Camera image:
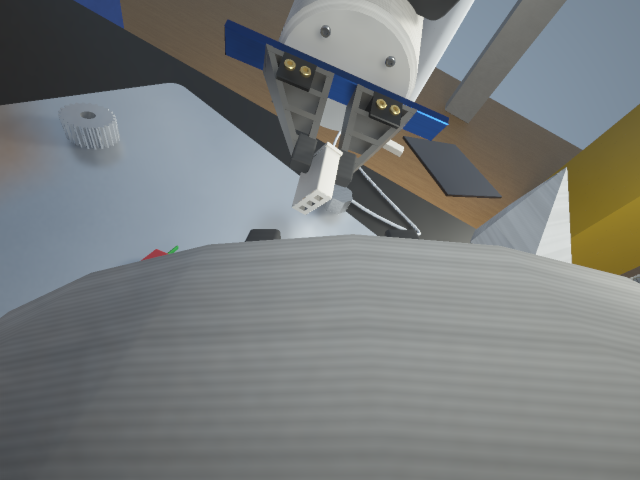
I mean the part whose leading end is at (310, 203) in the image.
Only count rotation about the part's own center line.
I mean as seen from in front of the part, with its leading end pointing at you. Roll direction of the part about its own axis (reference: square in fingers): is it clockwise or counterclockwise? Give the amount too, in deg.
19° clockwise

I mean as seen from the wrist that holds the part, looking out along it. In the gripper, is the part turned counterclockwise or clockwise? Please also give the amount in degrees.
19° counterclockwise
